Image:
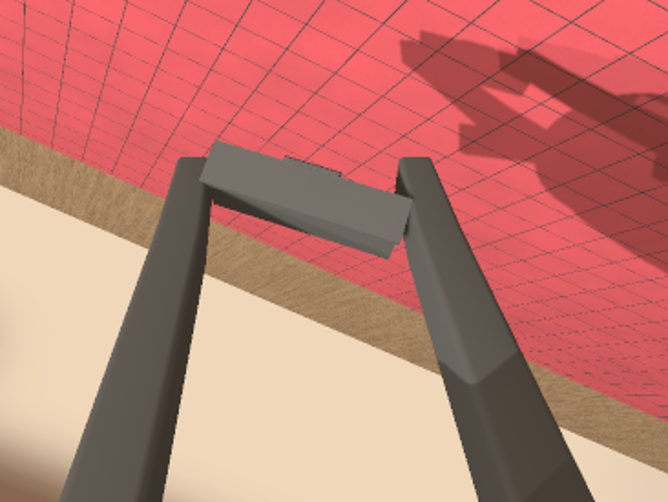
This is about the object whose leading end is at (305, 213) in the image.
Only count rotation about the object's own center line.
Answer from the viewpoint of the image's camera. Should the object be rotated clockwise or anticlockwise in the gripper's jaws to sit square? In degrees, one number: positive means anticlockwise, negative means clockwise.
19

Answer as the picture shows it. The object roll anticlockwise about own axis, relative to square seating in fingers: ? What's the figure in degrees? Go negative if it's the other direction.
-19
